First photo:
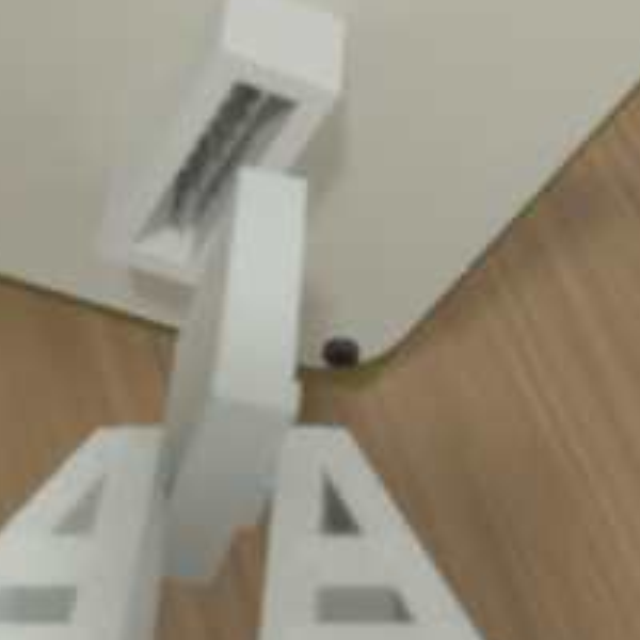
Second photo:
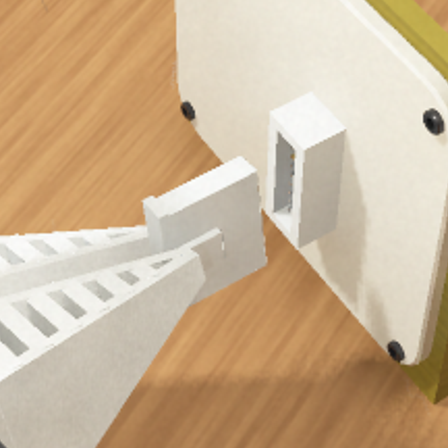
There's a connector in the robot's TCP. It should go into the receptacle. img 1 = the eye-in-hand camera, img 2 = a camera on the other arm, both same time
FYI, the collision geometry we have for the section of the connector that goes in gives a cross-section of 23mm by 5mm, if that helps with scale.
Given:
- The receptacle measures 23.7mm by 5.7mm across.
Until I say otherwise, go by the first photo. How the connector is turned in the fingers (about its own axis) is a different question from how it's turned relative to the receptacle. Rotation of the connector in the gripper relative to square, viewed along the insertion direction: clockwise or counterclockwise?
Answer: Clockwise
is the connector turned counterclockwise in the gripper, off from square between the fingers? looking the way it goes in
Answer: no
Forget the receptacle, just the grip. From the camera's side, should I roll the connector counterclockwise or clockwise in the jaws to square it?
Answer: counterclockwise
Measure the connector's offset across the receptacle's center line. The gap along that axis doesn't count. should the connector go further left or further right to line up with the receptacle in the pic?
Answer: further left
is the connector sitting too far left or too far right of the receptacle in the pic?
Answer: too far right
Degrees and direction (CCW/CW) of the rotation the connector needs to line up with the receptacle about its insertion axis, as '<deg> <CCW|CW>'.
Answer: 10 CW
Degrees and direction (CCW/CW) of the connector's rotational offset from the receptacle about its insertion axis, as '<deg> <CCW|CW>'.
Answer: 10 CCW
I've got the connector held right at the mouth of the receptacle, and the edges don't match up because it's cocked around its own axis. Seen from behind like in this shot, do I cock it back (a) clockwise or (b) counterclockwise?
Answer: a
